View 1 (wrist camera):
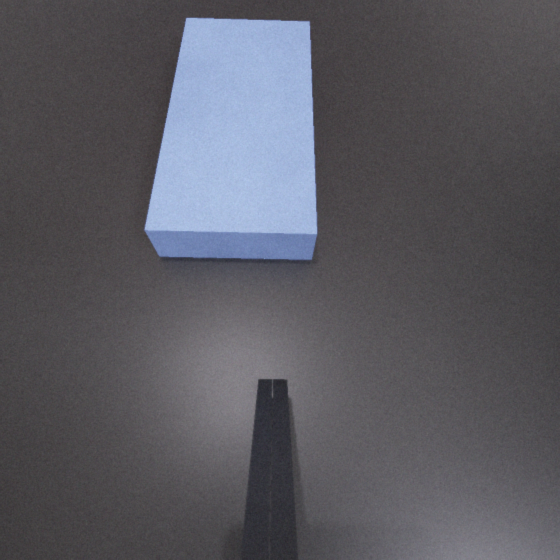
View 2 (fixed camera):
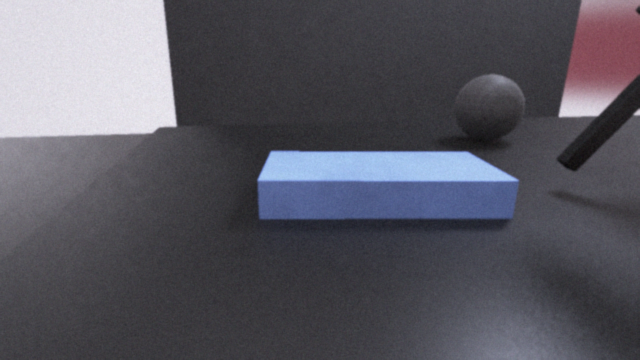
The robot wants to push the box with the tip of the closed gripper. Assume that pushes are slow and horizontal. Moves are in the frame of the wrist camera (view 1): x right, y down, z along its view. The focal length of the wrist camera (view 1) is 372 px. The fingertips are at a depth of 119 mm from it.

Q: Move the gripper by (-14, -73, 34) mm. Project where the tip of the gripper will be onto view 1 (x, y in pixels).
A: (240, 190)

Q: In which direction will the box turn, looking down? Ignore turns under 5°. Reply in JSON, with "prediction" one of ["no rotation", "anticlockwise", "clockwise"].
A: {"prediction": "no rotation"}

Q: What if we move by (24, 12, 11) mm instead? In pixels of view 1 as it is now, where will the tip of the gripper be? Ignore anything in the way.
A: (341, 416)
